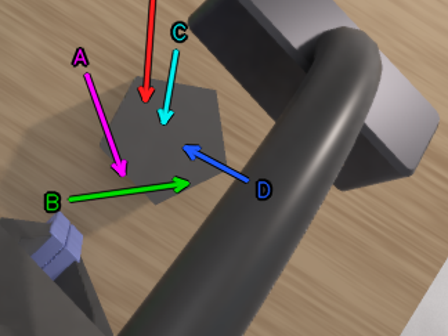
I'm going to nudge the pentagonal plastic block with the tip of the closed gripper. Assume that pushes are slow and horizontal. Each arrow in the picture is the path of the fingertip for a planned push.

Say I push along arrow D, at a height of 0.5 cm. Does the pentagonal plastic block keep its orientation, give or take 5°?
Yes.
